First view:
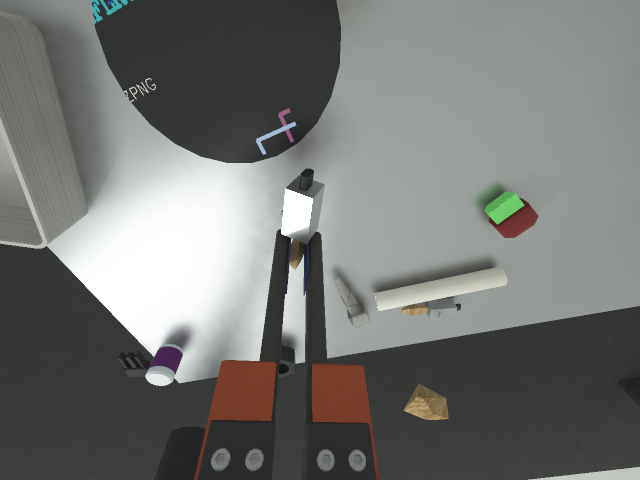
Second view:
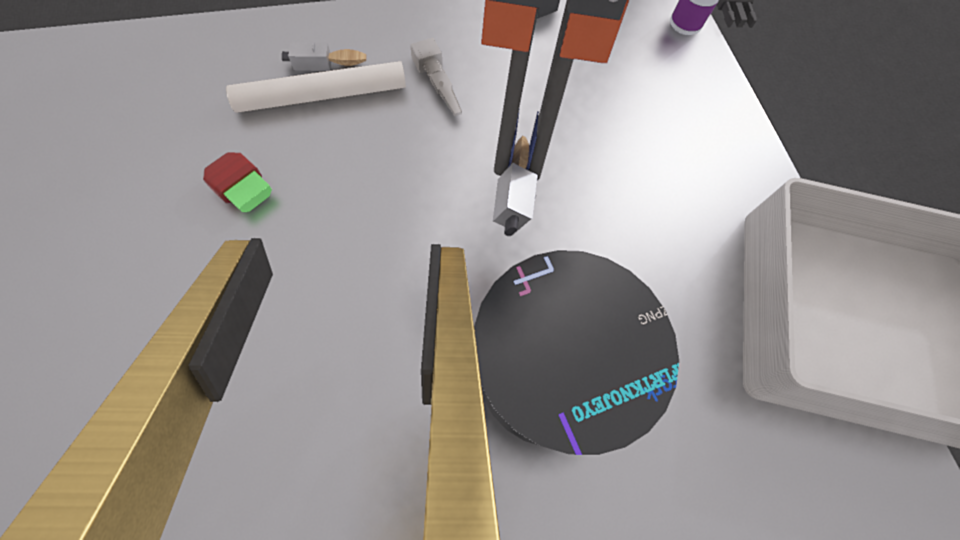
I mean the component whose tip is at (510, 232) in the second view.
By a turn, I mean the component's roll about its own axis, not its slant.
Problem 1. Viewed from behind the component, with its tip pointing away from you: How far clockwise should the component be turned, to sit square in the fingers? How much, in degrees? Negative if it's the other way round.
+25
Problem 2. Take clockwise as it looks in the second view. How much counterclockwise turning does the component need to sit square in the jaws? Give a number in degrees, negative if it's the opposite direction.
+25
